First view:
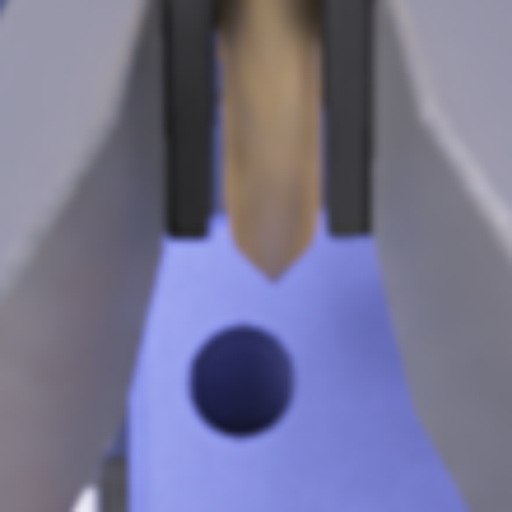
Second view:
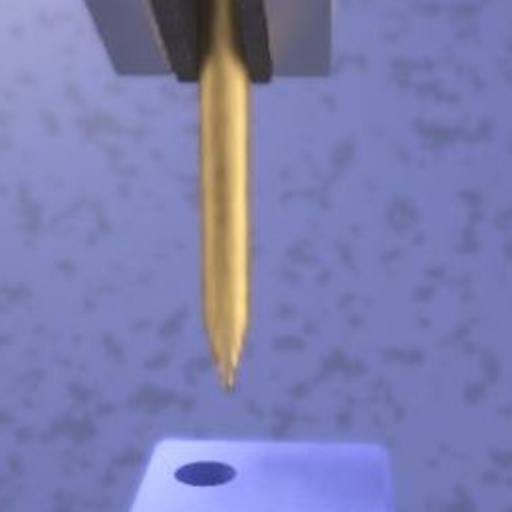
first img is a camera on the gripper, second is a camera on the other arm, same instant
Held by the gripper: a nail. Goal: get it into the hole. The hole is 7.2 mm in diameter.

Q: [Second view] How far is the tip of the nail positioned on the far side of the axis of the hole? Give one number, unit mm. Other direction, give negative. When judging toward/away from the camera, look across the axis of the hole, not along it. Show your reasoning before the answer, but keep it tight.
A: The second view: tip at [226, 389], hole at [205, 473]
The first view: tip at [273, 277], hole at [241, 380]
Let g be the gap along the axis, d the offset away from the second view's camera, and s the offset to the right in the second view
s ≈ 2.6 mm
In the second view it looks 9.6 mm out along the axis: 0.91 g + 0.41 d = 9.6
In the first view it looks 6.0 mm out along the axis: 0.26 g + 0.96 d + 0.08 s = 6.0
Solving: g = 8.9 mm, d = 3.6 mm
Answer: 3.6
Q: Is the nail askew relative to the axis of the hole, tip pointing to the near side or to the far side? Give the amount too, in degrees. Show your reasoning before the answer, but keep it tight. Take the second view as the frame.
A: If it were straight, the nail would be seen about 70° from end-on
It's seen about 76° from end-on
Its rear end leans 76 - 70 = 6° to the far side, so its tip points to the near side
Answer: Near side, 6 degrees
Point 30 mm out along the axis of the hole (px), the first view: [236, 234]
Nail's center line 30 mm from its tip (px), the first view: [270, 62]
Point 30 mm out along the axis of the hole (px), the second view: [199, 212]
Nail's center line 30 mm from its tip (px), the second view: [224, 118]
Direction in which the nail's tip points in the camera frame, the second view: [0.00, 0.96, 0.28]
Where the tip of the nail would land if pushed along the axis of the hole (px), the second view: [227, 460]
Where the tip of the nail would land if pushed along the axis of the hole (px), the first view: [273, 319]
